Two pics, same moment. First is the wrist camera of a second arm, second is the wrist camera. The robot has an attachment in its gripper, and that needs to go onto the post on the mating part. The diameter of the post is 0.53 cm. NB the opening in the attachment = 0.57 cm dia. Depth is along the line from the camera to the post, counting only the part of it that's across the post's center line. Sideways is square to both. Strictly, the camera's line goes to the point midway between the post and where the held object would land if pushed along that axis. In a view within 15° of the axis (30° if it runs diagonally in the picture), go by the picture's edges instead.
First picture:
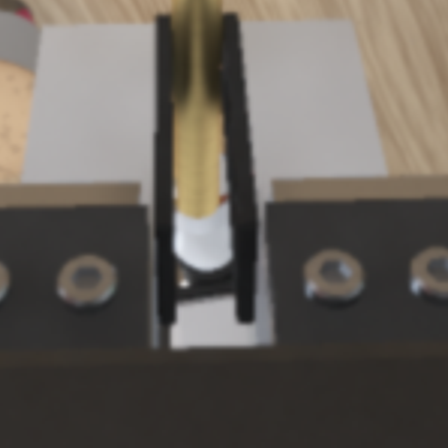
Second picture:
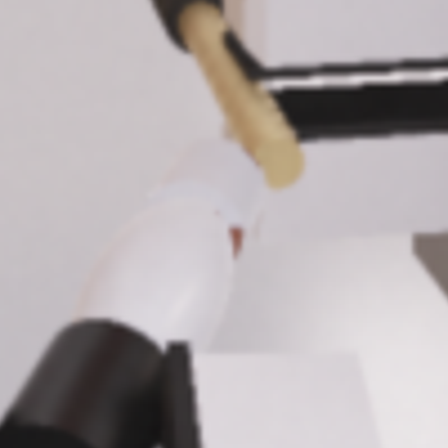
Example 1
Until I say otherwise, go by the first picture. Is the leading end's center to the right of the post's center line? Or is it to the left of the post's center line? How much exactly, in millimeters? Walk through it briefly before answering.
Leading end at x=195, y=178, post at x=197, y=201
Gap along the axis ≈ 3.7 mm
Pushed straight on, it lands at x=195, y=159
Its miss has a component of 1.7 px to the left
Scale that way ≈ 8.07 px/mm
Offset = 1.7 / 8.07 = 0.2 mm
=> 0.2 mm left
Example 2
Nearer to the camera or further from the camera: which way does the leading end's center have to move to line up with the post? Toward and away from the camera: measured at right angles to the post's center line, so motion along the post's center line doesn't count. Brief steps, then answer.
The first picture: leading end at x=195, y=178, post at x=197, y=201
The second picture: leading end at x=217, y=181, post at x=278, y=164
Let g be the gap along the axis, d the offset away from the first picture's camera, and s the offset to the right in the first picture
s ≈ -0.2 mm
In the first picture it looks -2.8 mm out along the axis: 0.63 g - 0.78 d = -2.8
In the second picture it looks -5.8 mm across the axis (right is positive): -0.89 d - 0.45 s = -5.8
Solving: g = 3.7 mm, d = 6.6 mm
=> nearer
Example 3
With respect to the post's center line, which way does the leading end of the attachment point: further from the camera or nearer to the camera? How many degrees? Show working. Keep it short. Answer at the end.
Leading end at x=195, y=178
30 mm back along its center line: x=207, y=236
If it were straight, that would be at x=196, y=315
The difference has a component of 68.6 px further from the camera
At about 5.78 px/mm, that's 68.6 / 5.78 = 11.9 mm
Its tail end leans asin(11.9 / 30) = 23° that way, so its leading end points nearer to the camera
=> 23° nearer
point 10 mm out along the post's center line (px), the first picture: x=197, y=252
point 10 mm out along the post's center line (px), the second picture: x=301, y=204
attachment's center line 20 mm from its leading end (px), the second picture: x=161, y=285
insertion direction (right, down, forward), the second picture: [-0.09, -0.37, 0.93]
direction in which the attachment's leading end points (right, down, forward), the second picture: [0.30, -0.42, 0.86]
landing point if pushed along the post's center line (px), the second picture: x=211, y=167
